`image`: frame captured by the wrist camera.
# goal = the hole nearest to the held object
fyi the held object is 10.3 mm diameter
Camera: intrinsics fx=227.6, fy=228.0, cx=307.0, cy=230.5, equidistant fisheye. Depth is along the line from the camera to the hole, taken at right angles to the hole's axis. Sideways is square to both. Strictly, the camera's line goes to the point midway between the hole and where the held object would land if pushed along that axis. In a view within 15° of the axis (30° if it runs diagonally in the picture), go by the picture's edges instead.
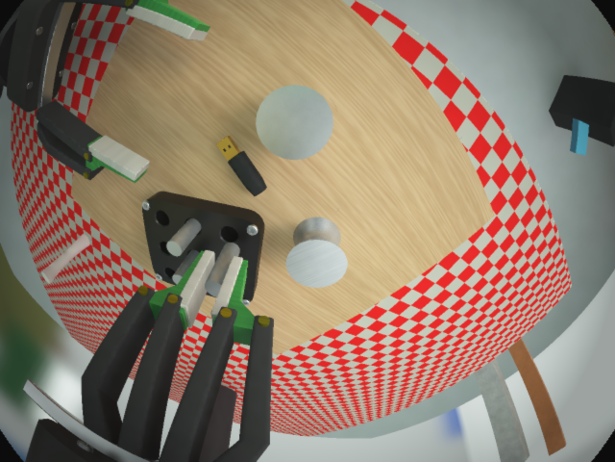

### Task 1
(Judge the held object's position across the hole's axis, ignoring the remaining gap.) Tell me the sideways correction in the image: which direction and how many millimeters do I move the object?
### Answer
Left, 6.0 mm
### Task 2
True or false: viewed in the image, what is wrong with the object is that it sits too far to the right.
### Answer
True
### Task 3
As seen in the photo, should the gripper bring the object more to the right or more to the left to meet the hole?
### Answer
It should bring it more to the left.
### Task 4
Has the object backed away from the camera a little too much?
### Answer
Yes
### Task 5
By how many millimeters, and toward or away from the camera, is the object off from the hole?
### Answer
1.6 mm away from the camera.
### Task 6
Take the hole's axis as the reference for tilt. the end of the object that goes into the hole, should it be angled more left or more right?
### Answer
right
